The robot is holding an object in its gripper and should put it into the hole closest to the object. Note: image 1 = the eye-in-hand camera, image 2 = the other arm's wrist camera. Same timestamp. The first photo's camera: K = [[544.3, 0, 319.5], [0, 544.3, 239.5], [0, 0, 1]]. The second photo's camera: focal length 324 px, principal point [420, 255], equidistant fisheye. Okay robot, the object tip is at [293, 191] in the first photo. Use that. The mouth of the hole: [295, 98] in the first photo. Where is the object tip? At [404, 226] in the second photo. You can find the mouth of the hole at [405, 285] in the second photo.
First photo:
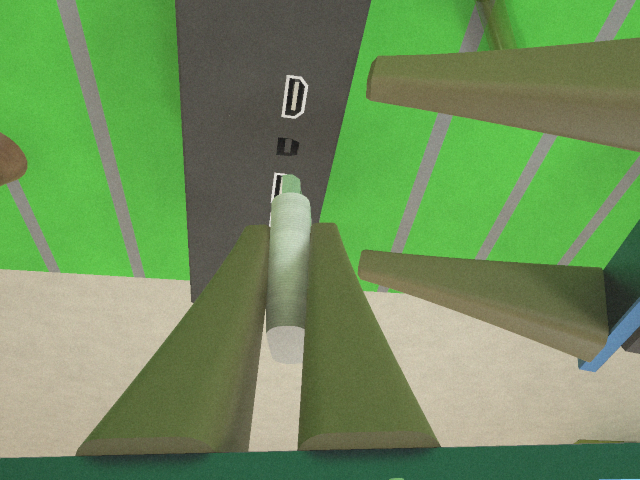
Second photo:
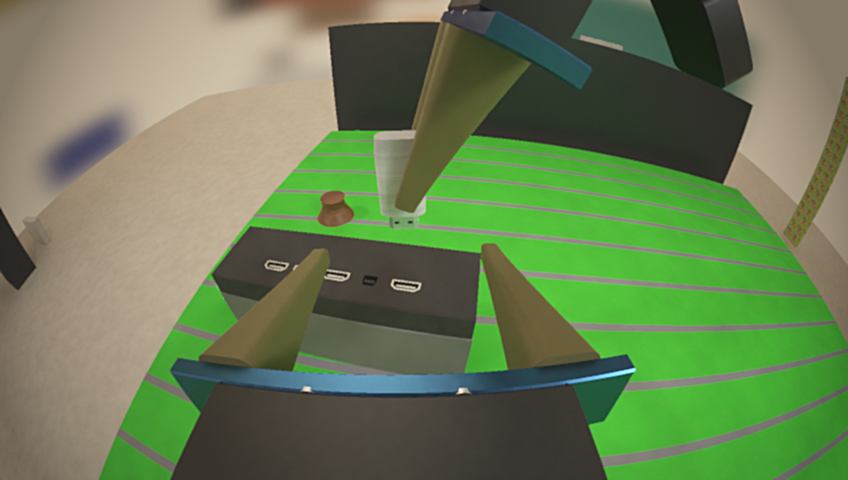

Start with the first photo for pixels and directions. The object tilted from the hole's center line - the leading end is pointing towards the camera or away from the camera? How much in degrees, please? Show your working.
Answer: Leading end at [293, 191]
30 mm back along its center line: [291, 283]
If it were straight, that would be at [289, 281]
The difference has a component of 2.0 px away from the camera
At about 2.32 px/mm, that's 2.0 / 2.32 = 0.9 mm
Its tail end leans asin(0.9 / 30) = 2° that way, so its leading end points towards the camera
=> towards, 2 deg

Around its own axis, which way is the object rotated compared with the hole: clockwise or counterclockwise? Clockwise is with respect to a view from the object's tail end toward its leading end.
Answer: counterclockwise

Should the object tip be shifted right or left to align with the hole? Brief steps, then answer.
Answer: Leading end at [293, 191], hole at [295, 98]
Gap along the axis ≈ 42.6 mm
Pushed straight in, it lands at [297, 96]
Its miss has a component of 2.3 px right
Scale that way ≈ 3.07 px/mm
Offset = 2.3 / 3.07 = 0.7 mm
=> left

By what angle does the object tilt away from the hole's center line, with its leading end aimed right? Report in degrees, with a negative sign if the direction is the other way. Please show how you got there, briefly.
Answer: Leading end at [293, 191]
30 mm back along its center line: [291, 283]
If it were straight, that would be at [289, 281]
The difference has a component of 2.0 px right
At about 4.12 px/mm, that's 2.0 / 4.12 = 0.5 mm
Its tail end leans asin(0.5 / 30) = 1° that way, so its leading end points left
=> -1
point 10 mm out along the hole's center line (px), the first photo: [294, 117]
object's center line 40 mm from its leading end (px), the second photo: [398, 149]
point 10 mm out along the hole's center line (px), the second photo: [405, 273]
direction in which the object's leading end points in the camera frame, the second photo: [0.03, 0.73, 0.68]
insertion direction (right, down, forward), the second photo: [0.00, 0.74, 0.67]
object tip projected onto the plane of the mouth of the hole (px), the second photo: [406, 286]

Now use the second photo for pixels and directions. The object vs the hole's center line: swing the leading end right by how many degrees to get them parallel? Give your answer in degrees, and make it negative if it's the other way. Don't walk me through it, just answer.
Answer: -2
